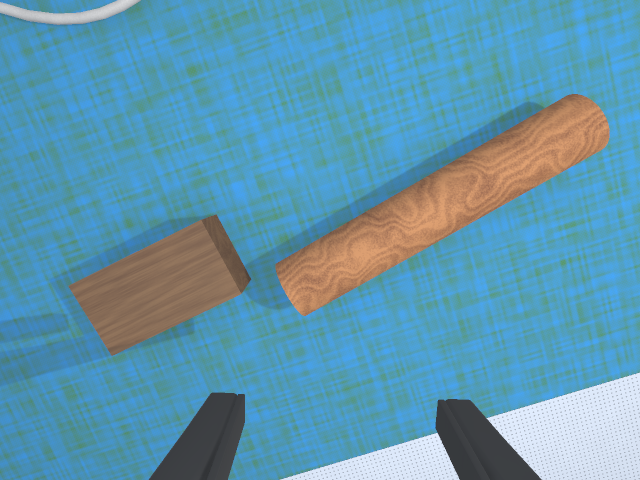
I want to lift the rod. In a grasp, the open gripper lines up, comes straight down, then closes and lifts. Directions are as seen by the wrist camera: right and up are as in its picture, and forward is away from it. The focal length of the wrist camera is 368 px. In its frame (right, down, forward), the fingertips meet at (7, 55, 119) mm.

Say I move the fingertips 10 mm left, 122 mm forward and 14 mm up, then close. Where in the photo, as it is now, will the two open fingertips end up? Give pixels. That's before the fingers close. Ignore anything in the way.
(267, 302) and (361, 304)

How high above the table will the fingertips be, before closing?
24 mm

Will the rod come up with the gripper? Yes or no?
No

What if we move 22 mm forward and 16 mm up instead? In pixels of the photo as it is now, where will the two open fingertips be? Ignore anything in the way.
(257, 338) and (417, 343)

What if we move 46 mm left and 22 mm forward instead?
(136, 381) and (298, 385)

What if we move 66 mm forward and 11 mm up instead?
(271, 326) and (394, 330)

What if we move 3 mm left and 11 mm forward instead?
(244, 393) and (418, 398)

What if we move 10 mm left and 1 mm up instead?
(214, 404) and (405, 409)

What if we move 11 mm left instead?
(211, 408) and (402, 413)

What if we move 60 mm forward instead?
(270, 351) and (397, 355)

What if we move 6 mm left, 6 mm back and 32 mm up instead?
(220, 312) and (421, 318)
